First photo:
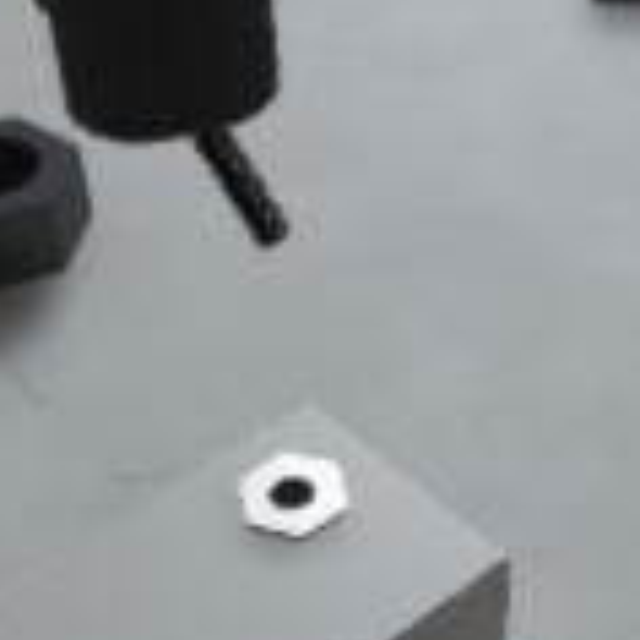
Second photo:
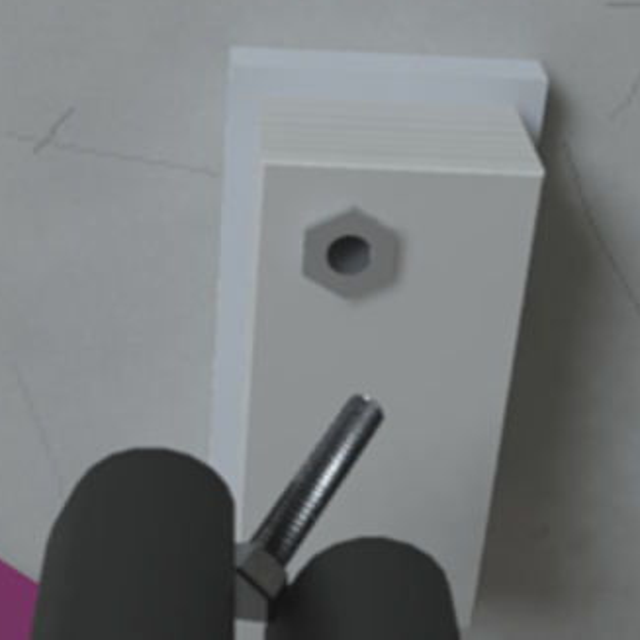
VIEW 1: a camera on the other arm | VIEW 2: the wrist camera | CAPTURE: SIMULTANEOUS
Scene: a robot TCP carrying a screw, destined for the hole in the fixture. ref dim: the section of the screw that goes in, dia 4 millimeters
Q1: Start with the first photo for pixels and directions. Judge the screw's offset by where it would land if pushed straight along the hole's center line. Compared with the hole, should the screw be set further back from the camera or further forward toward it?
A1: Further forward

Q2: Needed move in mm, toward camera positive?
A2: 2 mm

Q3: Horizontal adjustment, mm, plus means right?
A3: -1 mm

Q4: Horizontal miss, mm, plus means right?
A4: 1 mm

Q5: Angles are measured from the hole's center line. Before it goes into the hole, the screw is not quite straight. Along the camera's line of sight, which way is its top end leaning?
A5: Away from the camera

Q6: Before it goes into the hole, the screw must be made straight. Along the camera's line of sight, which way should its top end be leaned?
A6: Toward the camera

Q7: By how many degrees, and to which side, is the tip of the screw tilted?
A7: 26° to the right

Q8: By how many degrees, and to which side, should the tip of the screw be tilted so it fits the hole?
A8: 26° to the left

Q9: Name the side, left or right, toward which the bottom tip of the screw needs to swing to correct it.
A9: left
